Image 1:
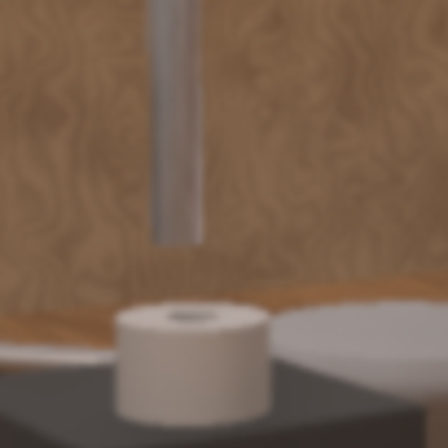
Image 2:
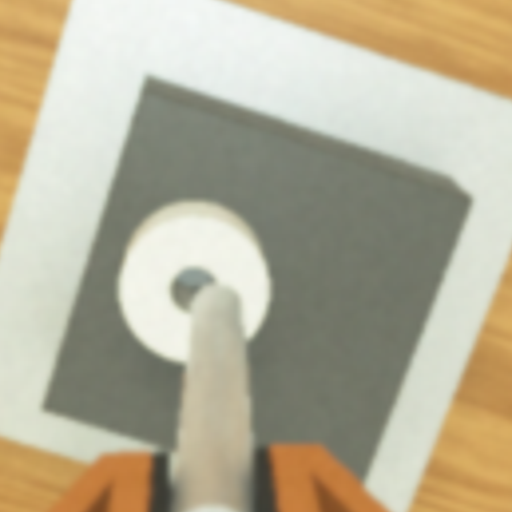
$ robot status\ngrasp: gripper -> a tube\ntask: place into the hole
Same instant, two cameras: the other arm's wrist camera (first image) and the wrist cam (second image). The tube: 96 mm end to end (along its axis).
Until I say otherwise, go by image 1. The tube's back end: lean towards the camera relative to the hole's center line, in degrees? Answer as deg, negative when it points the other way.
2
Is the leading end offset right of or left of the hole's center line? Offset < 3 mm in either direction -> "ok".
ok
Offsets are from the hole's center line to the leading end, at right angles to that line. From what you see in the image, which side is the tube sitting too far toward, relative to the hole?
The left
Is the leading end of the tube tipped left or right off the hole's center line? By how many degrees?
0°
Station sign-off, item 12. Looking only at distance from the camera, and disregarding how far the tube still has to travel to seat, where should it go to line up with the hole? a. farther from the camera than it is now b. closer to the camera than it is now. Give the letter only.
b
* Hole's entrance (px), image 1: [192, 316]
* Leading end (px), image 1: [176, 241]
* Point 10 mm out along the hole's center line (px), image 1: [192, 245]
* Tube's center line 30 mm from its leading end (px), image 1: [174, 25]
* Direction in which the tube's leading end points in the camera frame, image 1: [-0.01, 0.99, 0.17]
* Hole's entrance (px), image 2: [194, 290]
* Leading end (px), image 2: [218, 308]
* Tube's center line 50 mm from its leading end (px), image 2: [215, 401]
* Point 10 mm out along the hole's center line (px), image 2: [194, 305]
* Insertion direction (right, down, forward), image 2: [-0.01, -0.31, 0.95]
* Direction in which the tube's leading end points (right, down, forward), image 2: [0.02, -0.28, 0.96]
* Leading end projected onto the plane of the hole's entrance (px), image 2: [217, 292]
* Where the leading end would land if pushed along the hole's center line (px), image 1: [177, 313]
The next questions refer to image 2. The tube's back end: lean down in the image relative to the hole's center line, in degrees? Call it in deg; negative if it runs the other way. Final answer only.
-1
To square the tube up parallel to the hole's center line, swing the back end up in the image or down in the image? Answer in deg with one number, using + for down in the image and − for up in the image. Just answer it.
1
